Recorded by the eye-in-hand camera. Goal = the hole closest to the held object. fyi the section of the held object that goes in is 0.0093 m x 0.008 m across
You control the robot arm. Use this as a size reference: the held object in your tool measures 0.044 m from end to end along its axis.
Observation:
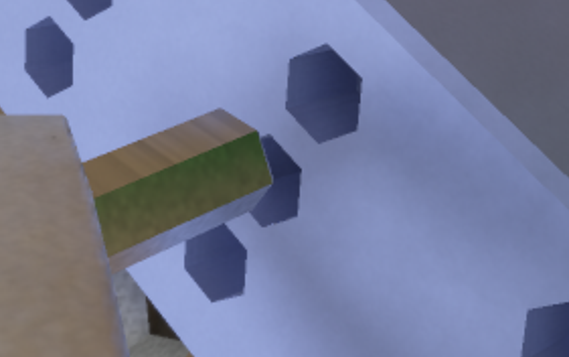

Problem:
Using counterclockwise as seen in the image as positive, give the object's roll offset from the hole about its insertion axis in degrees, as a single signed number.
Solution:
21

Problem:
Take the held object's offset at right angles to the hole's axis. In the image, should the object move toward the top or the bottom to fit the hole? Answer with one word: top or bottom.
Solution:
top

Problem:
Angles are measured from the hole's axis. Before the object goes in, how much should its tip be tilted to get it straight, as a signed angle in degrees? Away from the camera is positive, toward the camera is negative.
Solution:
+11°

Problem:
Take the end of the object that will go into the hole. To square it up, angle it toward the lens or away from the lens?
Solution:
Away from the lens

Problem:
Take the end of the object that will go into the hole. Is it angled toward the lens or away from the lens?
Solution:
Toward the lens

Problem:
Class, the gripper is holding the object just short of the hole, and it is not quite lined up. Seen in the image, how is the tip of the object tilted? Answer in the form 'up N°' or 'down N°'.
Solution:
up 6°

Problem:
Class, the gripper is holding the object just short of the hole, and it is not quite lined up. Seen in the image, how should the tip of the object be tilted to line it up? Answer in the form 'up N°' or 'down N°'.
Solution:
down 6°

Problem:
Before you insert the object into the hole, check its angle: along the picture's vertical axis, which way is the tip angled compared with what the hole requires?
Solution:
Up
